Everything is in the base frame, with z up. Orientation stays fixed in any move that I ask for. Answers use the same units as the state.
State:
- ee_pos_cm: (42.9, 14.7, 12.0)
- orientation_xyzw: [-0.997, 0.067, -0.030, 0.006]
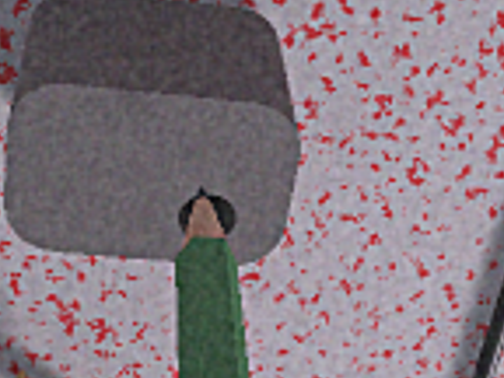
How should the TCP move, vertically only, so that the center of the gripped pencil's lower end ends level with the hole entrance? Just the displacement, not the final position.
(0.0, 0.0, -0.7)
